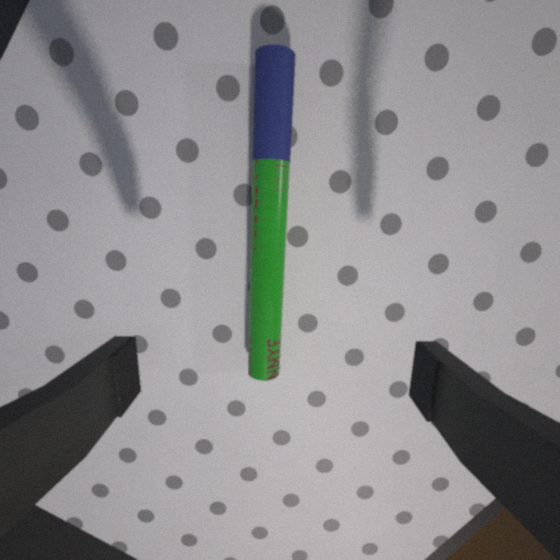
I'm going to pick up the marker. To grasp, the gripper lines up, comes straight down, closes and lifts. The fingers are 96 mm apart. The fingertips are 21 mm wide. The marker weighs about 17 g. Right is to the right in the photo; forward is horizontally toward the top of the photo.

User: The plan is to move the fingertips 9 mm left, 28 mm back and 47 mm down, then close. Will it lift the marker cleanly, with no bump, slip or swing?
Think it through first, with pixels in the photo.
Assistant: Open fingertips: (167, 366) and (350, 369)
Their height above the table: 2 mm
Way in: clear.
The fingers overlap it by 14 mm from their tips.
Width at the pads: 16 mm
Once gripped, the pads press on it head-on.
Weight: about 17 g
Center of mass: (268, 231), 67 mm horizontally from the middle of where it's gripped
The pads can hold that.
Answer: Yes
